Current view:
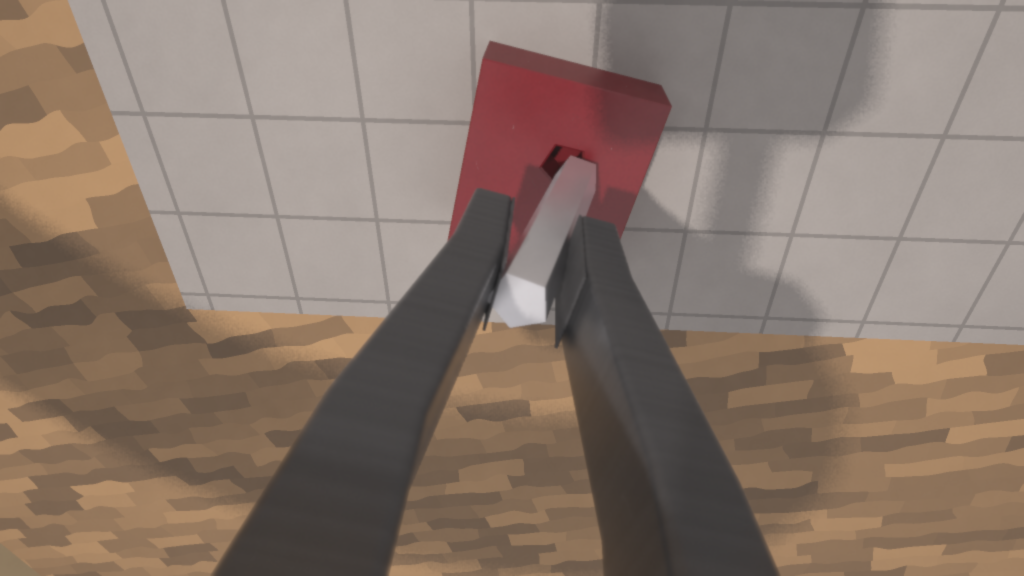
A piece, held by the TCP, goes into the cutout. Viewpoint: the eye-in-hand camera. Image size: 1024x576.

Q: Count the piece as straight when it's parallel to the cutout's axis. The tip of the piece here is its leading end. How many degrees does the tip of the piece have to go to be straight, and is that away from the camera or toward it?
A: 4°, toward the camera
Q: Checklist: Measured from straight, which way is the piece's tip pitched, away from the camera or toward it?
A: The tip is pitched 4° away from the camera.
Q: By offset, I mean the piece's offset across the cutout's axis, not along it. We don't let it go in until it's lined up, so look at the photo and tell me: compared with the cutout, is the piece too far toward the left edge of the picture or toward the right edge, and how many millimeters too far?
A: Toward the right edge, 4 mm
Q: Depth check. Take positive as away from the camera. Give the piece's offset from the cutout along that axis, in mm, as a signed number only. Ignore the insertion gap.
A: +2
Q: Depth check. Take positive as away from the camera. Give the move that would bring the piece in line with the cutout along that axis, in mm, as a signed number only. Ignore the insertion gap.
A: -2
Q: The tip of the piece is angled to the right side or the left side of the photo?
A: It is angled to the right side.
